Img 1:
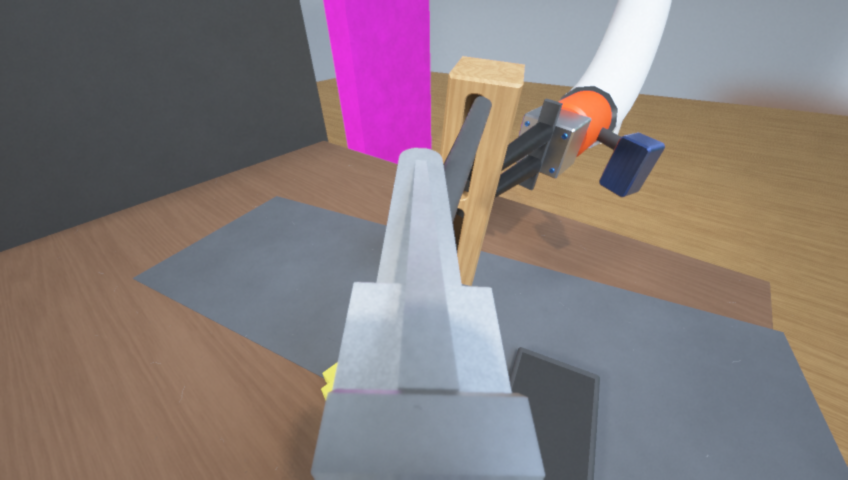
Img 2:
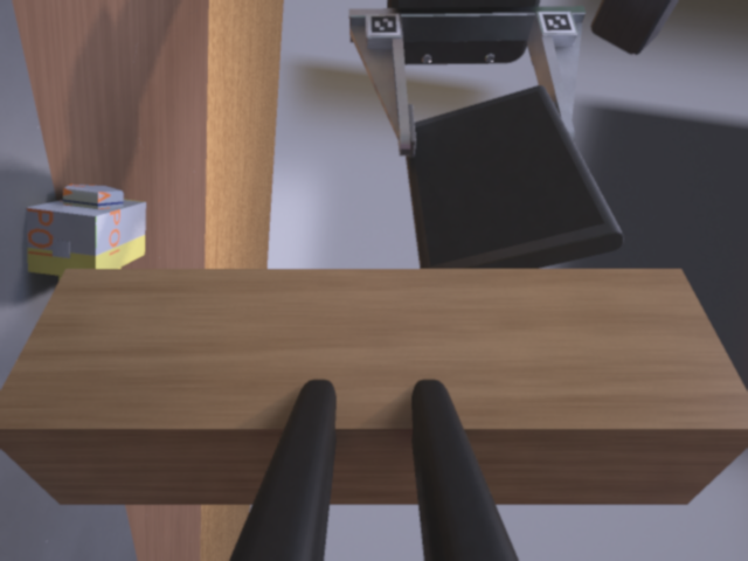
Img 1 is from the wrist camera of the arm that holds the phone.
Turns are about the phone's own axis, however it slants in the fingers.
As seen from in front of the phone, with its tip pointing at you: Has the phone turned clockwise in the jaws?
no
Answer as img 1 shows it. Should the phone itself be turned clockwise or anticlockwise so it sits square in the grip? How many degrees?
anticlockwise, 18°
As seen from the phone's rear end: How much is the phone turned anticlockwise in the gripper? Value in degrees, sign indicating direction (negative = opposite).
-18
